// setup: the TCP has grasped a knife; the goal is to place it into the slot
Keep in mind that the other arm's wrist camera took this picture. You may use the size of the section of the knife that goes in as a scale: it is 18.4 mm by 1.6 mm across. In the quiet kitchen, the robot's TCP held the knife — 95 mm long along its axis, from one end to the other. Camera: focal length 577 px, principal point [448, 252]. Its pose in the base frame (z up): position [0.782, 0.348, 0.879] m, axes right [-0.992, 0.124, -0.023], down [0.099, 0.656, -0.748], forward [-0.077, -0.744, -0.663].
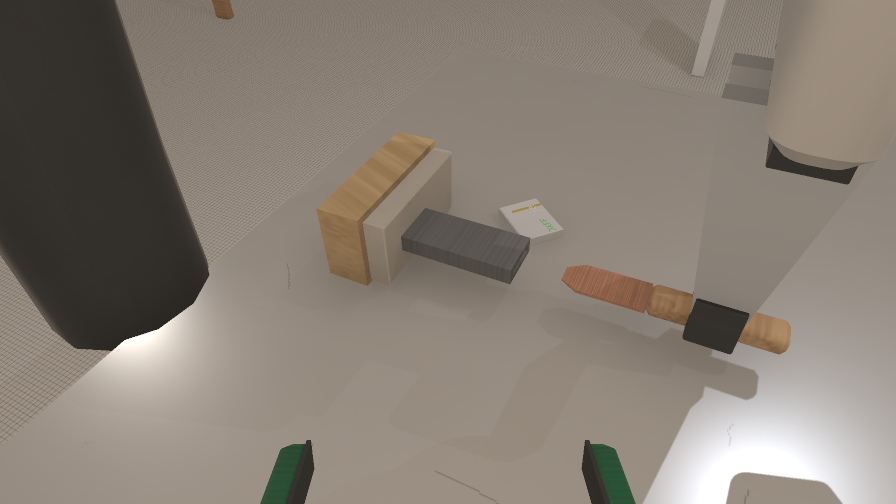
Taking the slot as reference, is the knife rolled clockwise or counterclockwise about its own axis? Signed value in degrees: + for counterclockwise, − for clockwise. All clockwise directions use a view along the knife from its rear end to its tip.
0
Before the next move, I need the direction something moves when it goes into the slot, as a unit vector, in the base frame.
[0.84, -0.55, 0.00]
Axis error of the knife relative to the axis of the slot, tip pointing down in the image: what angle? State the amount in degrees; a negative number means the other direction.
0
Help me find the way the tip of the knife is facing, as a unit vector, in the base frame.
[0.84, -0.55, -0.01]
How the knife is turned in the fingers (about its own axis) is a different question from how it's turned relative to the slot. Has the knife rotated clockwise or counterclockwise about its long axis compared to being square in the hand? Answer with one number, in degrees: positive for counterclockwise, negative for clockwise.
2
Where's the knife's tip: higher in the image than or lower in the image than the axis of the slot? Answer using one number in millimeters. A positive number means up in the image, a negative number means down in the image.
0
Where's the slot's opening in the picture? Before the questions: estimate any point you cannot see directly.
[520, 260]
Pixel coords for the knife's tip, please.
[564, 273]
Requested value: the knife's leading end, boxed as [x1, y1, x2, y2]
[561, 267, 567, 279]
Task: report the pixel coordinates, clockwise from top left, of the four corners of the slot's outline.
[528, 245], [527, 250], [512, 276], [512, 271]
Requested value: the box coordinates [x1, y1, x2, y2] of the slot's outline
[512, 245, 528, 276]
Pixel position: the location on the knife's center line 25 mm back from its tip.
[617, 289]
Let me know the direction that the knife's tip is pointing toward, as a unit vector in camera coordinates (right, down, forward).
[-0.90, -0.27, 0.34]
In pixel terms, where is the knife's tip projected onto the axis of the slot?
[564, 273]
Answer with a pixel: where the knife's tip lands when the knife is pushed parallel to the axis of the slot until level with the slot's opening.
[520, 260]
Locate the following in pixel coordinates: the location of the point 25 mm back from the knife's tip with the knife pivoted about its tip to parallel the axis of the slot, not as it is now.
[617, 289]
